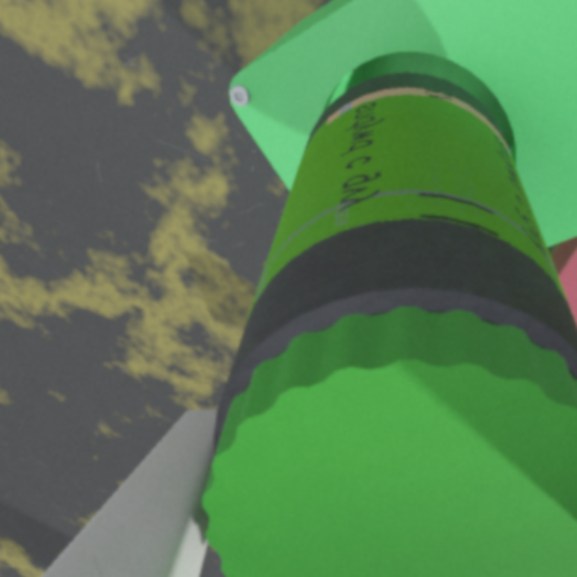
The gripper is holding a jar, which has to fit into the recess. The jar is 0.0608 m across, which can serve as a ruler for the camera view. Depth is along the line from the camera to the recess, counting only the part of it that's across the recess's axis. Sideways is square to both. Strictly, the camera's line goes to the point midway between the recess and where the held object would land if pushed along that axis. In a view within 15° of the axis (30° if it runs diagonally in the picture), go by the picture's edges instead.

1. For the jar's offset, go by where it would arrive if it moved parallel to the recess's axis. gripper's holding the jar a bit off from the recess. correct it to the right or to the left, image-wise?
to the left
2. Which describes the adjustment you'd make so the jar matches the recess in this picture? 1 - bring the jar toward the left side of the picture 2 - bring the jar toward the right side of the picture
1
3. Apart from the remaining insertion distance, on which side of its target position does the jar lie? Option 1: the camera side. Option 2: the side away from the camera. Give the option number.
1
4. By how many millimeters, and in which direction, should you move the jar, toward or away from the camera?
1.6 mm away from the camera
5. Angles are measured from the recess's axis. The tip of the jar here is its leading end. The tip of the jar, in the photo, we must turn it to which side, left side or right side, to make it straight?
right
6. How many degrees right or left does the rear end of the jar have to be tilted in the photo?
9° left.
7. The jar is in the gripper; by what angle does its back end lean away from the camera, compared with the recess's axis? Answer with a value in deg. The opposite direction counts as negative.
-10
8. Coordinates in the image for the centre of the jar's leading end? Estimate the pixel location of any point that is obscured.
(406, 181)
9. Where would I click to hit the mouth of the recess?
(415, 158)
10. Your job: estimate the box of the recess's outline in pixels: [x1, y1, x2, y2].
[317, 51, 516, 247]
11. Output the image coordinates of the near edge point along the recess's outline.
(460, 65)
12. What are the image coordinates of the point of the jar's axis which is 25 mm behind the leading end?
(407, 215)
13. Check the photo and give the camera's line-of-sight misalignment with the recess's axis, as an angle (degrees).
26
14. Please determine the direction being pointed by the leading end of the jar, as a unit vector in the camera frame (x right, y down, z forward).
[-0.02, -0.58, 0.81]
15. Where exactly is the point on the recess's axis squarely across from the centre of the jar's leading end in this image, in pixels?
(402, 184)
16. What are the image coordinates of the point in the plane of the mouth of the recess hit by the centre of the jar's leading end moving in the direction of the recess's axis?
(419, 155)
